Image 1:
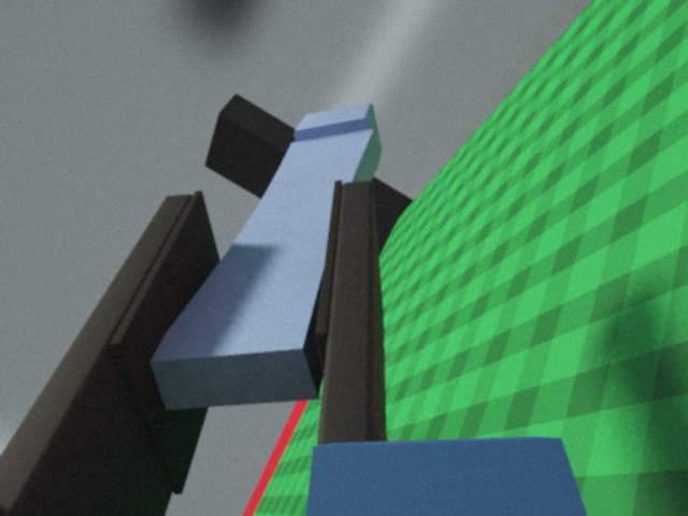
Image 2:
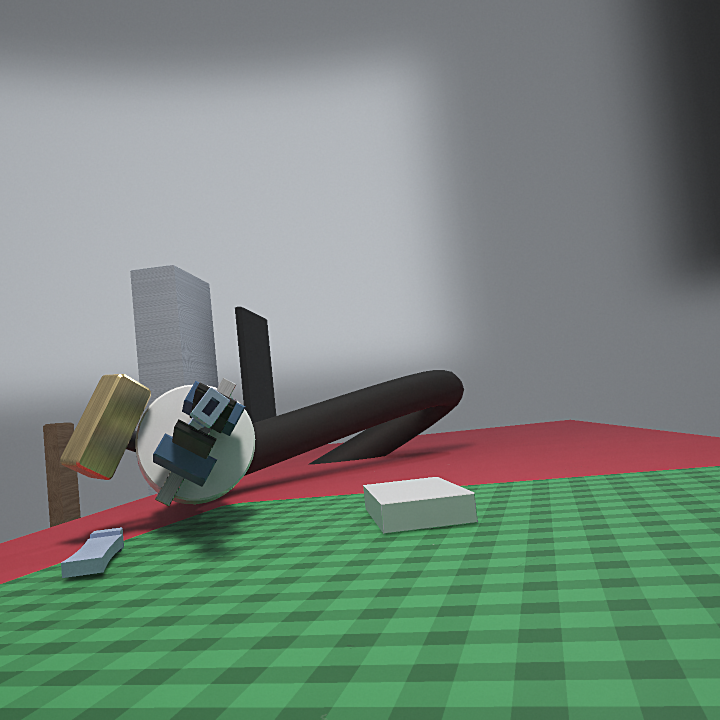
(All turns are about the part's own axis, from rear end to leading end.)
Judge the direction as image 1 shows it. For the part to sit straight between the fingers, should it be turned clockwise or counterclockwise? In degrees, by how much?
7° clockwise
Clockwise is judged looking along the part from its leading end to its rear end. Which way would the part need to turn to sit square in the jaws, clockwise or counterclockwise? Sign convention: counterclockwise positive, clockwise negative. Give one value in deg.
7
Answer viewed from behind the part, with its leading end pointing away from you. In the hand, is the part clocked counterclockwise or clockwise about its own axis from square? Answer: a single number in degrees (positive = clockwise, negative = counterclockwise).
-7
